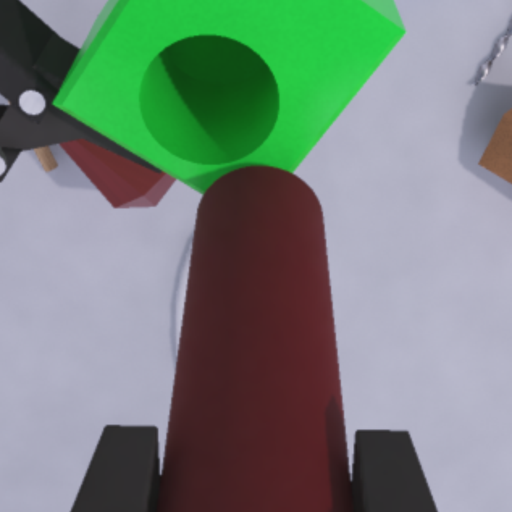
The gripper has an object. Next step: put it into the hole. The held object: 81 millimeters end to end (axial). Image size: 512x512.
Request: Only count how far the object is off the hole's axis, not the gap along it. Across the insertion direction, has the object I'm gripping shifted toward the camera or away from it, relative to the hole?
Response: It has shifted away from the camera.

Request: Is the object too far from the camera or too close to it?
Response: Too far from the camera, by 21.0 mm.

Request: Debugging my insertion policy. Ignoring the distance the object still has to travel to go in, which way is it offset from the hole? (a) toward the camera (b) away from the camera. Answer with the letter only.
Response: b

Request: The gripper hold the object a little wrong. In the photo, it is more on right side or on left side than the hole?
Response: Right side

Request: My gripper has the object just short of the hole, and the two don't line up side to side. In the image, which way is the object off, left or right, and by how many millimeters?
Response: Right, 9.9 mm
